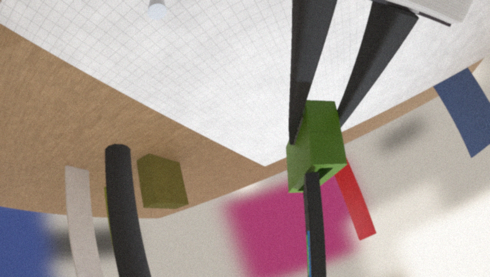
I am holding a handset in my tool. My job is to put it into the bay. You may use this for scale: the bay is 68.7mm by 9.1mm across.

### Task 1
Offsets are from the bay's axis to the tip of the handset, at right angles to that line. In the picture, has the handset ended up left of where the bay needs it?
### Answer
Yes
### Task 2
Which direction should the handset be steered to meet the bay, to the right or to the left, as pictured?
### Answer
It should be steered to the right.
